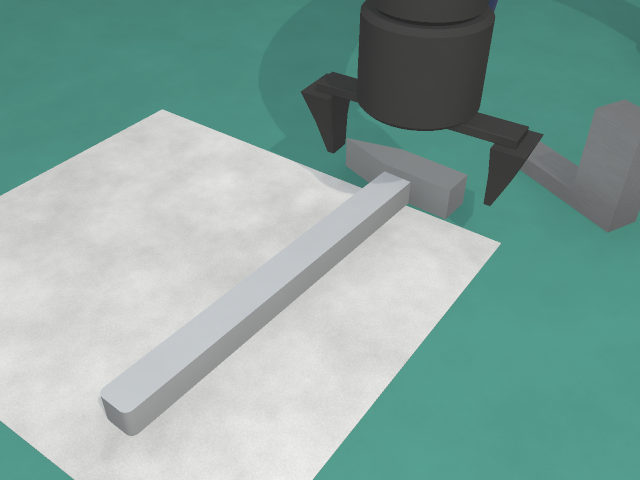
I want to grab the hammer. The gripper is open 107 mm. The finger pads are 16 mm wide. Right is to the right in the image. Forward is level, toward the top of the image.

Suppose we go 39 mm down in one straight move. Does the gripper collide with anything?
Yes.
